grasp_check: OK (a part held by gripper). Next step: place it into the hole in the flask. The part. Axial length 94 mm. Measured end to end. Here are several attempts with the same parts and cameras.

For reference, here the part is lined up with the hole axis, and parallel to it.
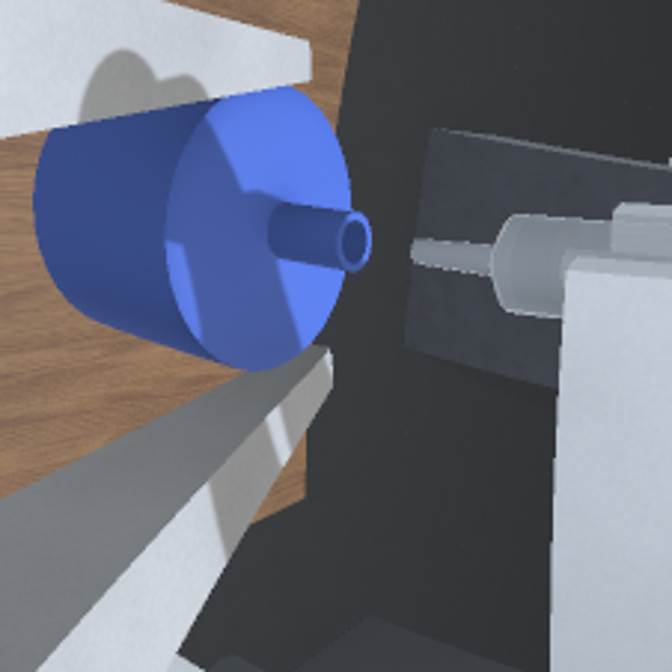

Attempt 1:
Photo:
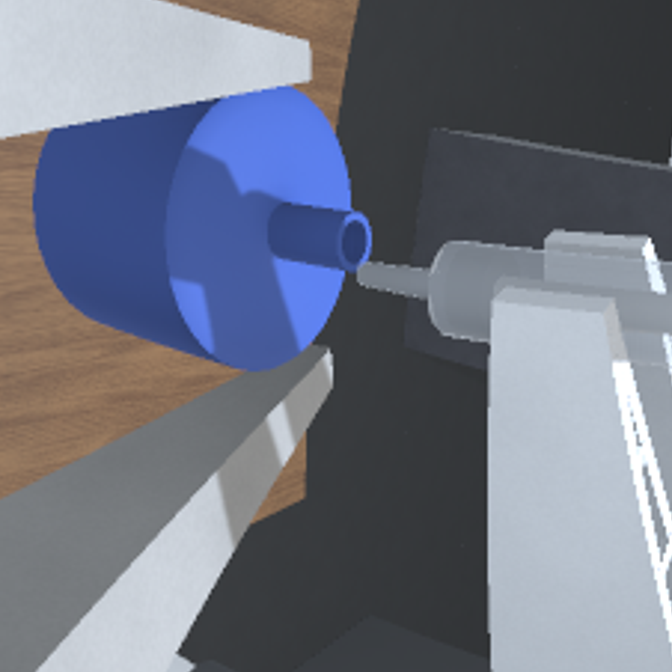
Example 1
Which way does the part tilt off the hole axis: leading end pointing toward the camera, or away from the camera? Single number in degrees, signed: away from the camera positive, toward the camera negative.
+1
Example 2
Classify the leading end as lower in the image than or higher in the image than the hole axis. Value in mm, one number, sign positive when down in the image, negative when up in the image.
+4.7
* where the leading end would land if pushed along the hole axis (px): (353, 271)

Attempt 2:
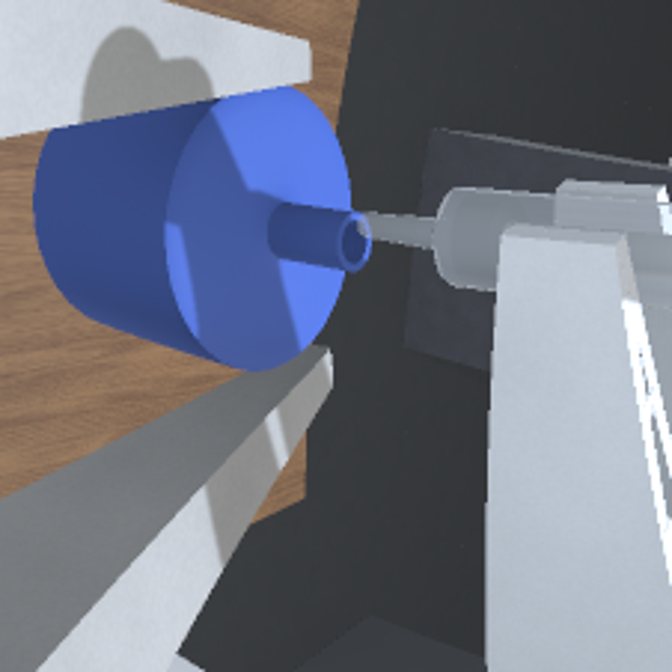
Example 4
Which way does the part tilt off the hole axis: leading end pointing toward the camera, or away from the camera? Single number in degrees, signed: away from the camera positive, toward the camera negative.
0
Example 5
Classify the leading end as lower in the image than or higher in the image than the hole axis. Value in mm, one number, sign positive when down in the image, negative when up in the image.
-2.9
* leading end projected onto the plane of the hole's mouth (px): (343, 221)

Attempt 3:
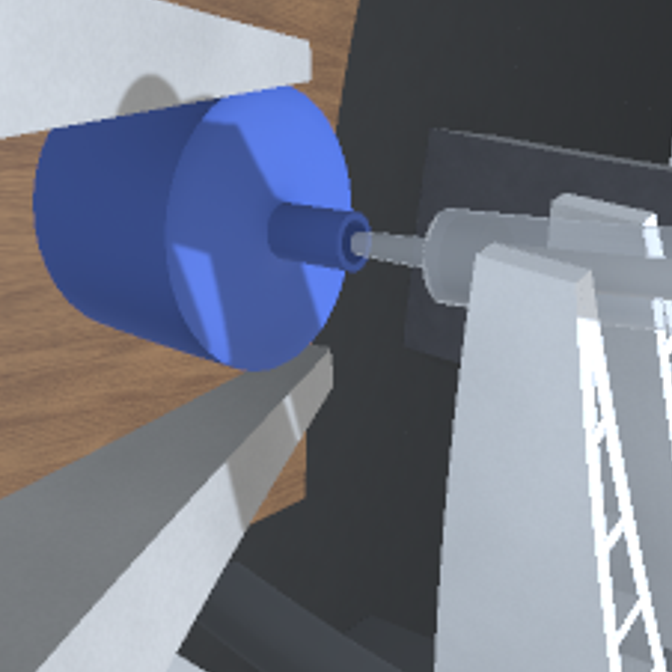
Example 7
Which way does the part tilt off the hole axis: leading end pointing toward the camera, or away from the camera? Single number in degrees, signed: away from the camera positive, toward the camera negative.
0
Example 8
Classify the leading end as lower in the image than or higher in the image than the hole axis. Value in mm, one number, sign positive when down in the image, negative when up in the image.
+0.1
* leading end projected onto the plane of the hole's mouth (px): (355, 242)

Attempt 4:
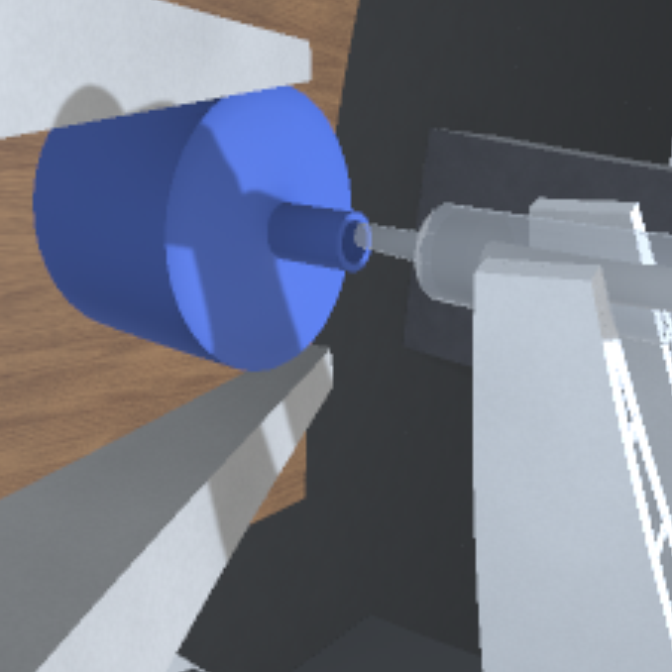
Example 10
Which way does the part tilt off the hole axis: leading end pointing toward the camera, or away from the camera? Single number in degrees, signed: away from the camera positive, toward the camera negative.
+7
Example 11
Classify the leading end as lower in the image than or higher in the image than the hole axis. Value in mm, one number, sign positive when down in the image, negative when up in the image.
-1.3
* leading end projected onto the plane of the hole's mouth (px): (354, 233)

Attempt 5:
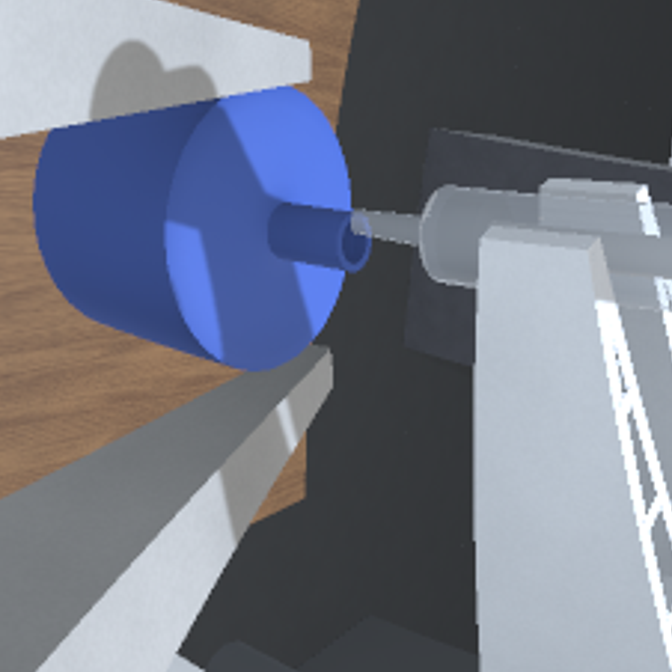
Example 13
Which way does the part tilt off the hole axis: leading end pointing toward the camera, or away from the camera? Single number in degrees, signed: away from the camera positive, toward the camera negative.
+2
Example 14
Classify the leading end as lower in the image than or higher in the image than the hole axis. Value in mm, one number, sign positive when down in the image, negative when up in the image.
-3.3
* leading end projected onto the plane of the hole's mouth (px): (354, 221)

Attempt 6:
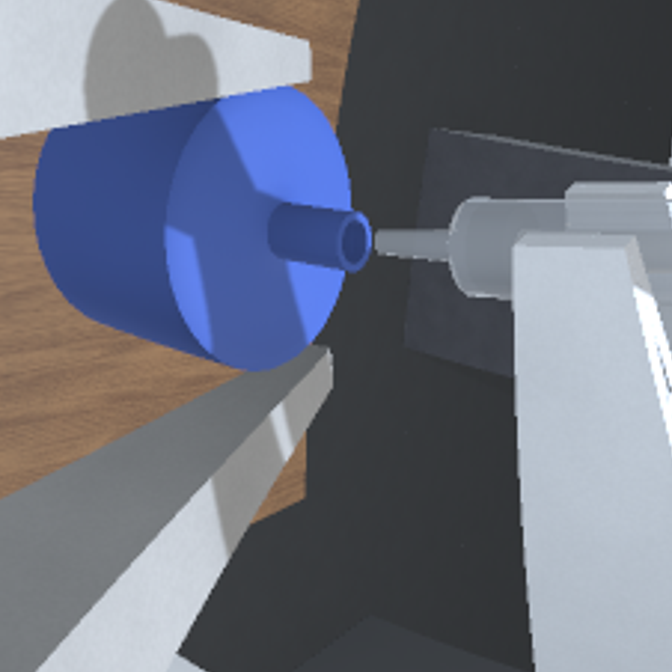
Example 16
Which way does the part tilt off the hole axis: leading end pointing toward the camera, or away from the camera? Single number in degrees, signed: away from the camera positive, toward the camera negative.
+2
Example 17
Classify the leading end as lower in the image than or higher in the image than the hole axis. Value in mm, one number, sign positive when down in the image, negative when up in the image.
-0.6
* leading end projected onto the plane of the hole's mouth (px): (353, 238)

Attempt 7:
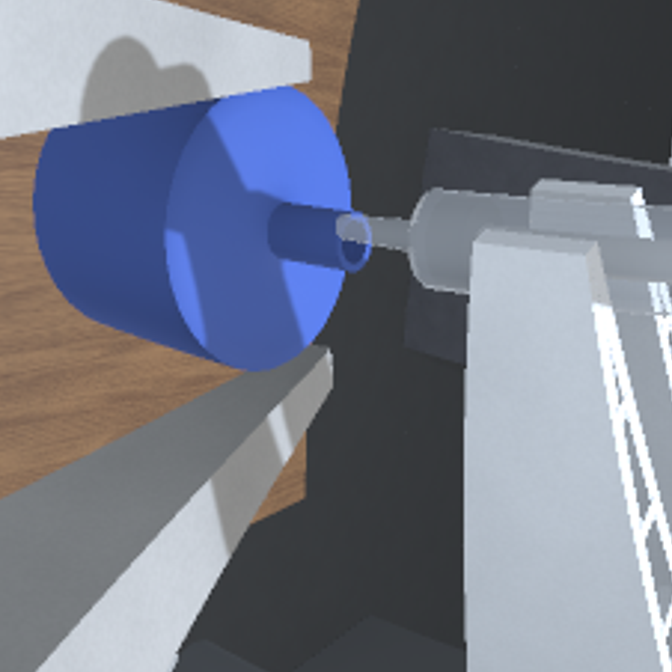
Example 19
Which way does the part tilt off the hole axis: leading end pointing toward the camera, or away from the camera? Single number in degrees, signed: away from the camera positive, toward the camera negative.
0
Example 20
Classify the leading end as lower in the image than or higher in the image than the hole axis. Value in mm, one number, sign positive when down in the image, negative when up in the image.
-2.1
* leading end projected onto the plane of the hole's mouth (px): (337, 225)
